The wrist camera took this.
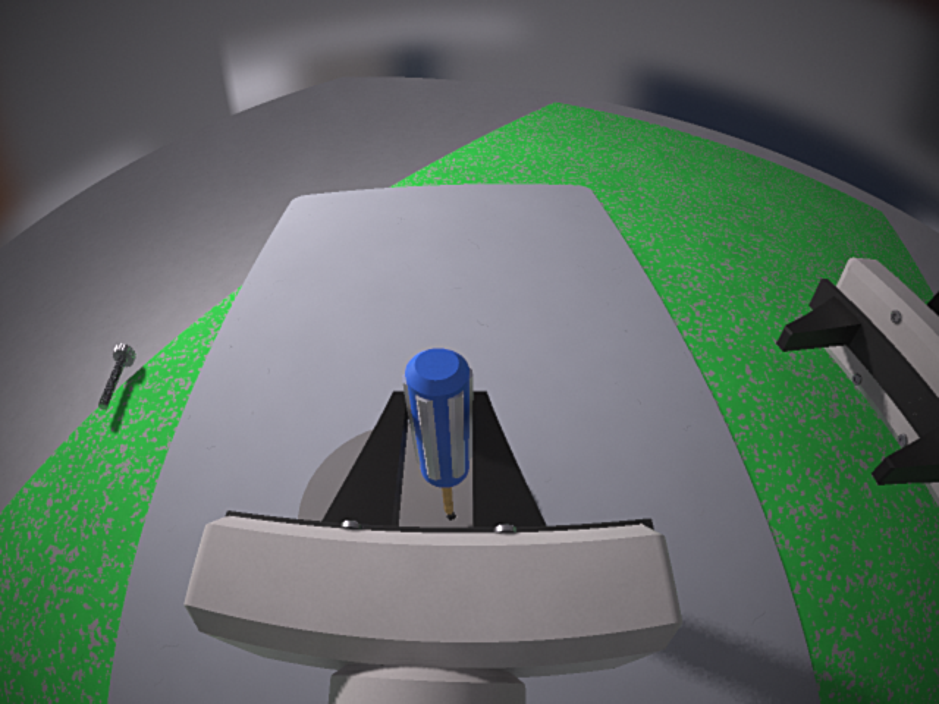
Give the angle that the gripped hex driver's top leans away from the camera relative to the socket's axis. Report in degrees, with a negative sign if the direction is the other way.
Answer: 0

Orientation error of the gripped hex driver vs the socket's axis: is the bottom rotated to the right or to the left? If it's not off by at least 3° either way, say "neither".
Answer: neither

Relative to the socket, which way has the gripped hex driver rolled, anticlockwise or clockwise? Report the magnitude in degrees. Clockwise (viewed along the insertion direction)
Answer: Can't tell exactly from this view: somewhere between 41° clockwise and 1° anticlockwise. A closer look or another angle would help.
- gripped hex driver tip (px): [448, 510]
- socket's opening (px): [451, 516]
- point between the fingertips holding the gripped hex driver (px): [440, 398]
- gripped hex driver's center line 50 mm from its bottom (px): [443, 453]
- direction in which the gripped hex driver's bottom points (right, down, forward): [0.00, 0.71, 0.71]
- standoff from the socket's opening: 6.1 mm
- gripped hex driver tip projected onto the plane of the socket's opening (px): [449, 516]
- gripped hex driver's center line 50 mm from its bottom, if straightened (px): [443, 453]
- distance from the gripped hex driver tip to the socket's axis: 1.1 mm
